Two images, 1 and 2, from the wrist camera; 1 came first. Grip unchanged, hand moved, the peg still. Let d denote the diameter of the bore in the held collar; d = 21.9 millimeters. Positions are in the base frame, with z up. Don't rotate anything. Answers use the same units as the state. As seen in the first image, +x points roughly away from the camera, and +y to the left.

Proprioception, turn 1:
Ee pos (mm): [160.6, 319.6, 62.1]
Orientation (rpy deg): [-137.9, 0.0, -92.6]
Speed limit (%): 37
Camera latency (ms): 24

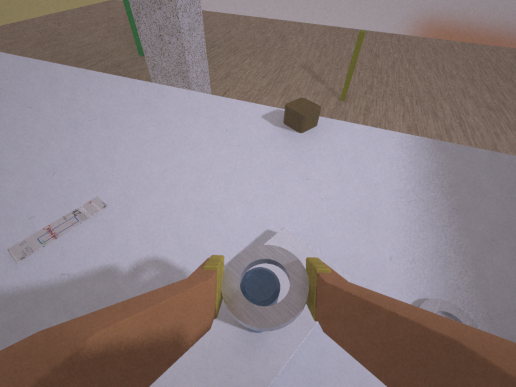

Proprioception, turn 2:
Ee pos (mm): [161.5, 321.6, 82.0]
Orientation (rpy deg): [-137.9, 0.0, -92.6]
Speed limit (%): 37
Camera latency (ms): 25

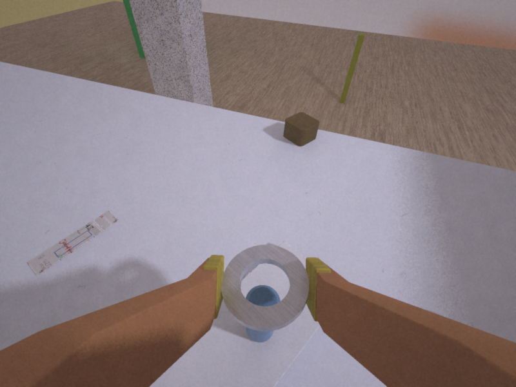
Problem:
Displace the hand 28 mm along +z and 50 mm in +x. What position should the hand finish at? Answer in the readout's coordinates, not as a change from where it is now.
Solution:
[211.5, 321.6, 110.0]
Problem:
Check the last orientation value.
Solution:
[-137.9, 0.0, -92.6]
